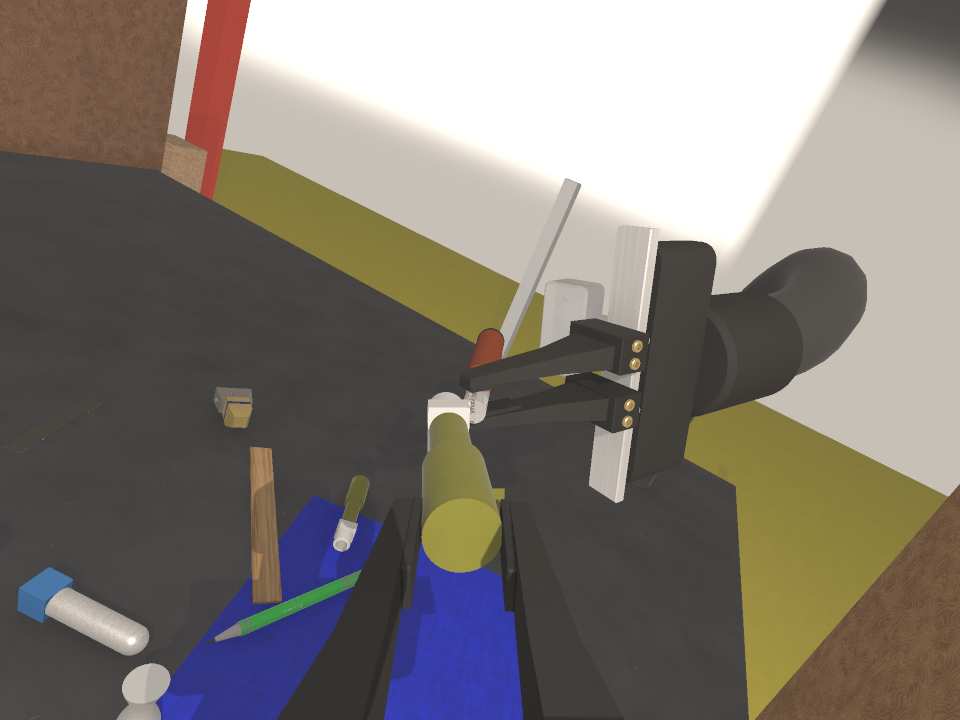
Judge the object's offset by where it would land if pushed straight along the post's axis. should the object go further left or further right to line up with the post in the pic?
further right
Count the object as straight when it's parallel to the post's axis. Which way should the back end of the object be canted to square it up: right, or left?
It should be canted left.
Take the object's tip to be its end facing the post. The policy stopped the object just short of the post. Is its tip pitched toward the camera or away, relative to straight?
Its tip is pitched away from the camera.
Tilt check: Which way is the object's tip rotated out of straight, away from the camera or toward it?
The tip is rotated 7° away from the camera.
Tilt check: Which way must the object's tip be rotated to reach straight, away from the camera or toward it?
The tip must be rotated 7° toward the camera.
